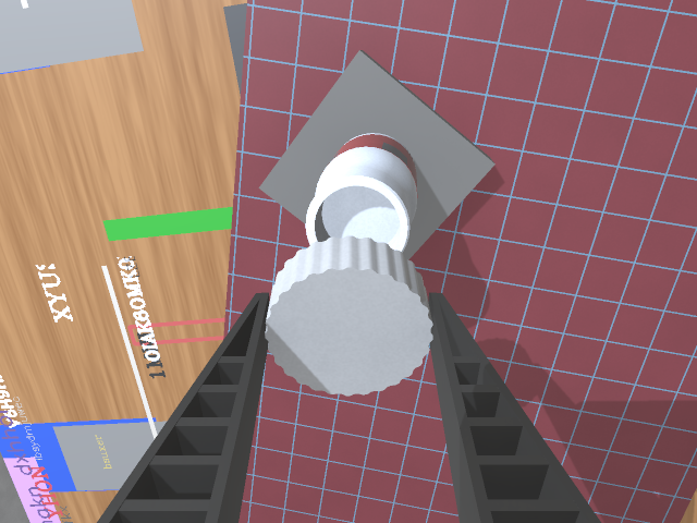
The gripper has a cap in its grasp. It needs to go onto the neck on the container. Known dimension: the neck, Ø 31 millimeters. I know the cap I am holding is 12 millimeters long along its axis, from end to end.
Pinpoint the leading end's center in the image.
(349, 302)
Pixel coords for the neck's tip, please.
(357, 228)
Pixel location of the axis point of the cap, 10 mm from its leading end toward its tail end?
(349, 329)
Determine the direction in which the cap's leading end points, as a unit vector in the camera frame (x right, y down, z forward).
[0.00, -0.55, 0.84]
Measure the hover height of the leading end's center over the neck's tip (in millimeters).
35.3 mm
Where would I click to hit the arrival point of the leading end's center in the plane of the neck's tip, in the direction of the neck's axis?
(361, 252)
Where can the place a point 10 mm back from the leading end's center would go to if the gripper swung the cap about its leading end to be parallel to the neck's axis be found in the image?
(344, 321)
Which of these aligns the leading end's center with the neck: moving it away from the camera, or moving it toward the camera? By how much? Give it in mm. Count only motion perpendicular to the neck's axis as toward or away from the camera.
toward, 7.0 mm
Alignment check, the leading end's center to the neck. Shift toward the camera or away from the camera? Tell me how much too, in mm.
toward, 7.0 mm
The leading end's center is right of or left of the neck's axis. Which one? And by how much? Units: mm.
right, 3.3 mm
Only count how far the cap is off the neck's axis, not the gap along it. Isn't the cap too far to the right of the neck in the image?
Yes
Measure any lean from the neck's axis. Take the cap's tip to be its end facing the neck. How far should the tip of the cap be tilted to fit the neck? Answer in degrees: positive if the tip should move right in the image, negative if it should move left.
+9°
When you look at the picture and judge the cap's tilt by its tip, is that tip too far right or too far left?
The tip is too far left.
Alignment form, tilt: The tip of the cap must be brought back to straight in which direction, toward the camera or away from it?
The tip must be brought back 11° away from the camera.
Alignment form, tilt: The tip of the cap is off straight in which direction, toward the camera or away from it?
The tip is off straight by 11° toward the camera.
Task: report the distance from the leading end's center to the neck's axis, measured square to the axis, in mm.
7.7 mm
